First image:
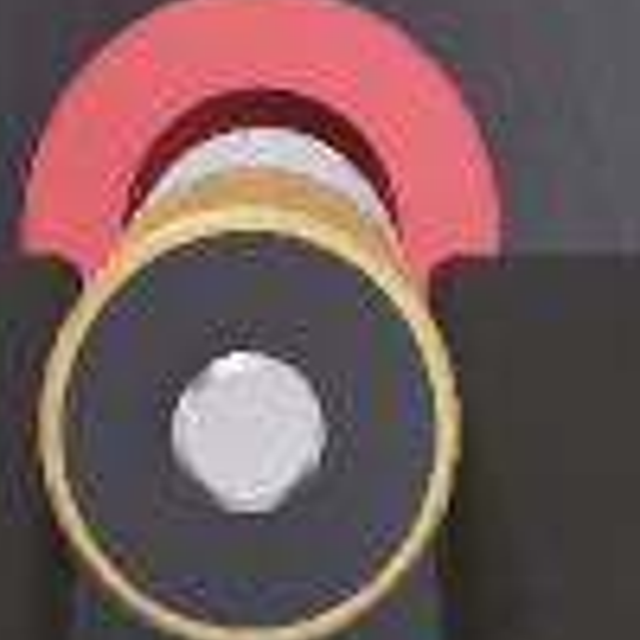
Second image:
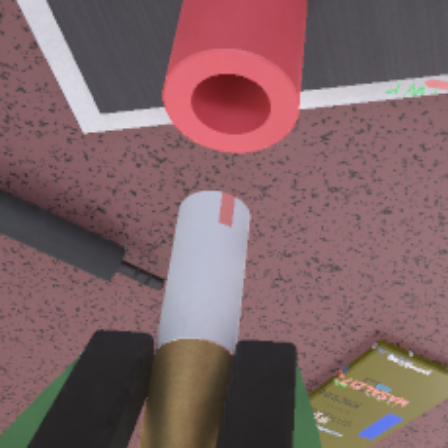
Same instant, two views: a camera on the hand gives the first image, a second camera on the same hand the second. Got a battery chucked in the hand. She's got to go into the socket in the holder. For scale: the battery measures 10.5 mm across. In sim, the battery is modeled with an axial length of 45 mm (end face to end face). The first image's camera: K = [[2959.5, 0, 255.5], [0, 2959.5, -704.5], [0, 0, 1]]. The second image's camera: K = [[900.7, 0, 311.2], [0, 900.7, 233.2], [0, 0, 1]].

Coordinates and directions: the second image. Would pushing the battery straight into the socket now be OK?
Yes. It's lined up and straight, so guide it straight in.
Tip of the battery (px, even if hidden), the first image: (263, 266)
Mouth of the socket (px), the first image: (261, 231)
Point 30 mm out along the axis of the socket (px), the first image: (262, 296)
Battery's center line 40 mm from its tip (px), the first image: (251, 405)
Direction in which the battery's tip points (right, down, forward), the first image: [0.01, 0.23, 0.97]
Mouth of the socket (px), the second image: (230, 105)
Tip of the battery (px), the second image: (214, 212)
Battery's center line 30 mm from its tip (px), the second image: (190, 389)
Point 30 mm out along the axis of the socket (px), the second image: (209, 245)
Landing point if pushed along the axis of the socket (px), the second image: (230, 107)
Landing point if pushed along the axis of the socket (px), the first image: (262, 220)
